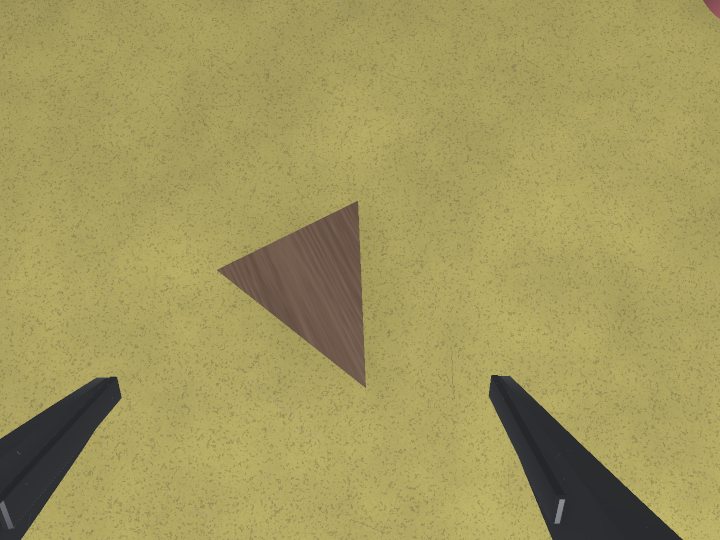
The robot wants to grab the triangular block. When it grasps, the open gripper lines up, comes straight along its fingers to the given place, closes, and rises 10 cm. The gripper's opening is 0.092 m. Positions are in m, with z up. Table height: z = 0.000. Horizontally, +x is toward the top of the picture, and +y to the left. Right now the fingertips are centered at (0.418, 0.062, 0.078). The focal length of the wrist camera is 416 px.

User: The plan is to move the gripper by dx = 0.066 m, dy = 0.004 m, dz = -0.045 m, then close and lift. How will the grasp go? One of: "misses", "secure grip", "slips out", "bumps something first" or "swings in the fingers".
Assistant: misses

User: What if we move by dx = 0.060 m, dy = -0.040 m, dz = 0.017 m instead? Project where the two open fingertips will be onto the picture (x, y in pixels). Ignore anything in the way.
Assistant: (276, 129) and (662, 131)

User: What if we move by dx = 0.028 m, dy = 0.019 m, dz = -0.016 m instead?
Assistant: (92, 283) and (402, 283)

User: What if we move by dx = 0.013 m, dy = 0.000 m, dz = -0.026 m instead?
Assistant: (170, 336) and (460, 335)

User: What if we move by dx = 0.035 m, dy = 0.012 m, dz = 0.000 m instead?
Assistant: (89, 247) and (438, 247)
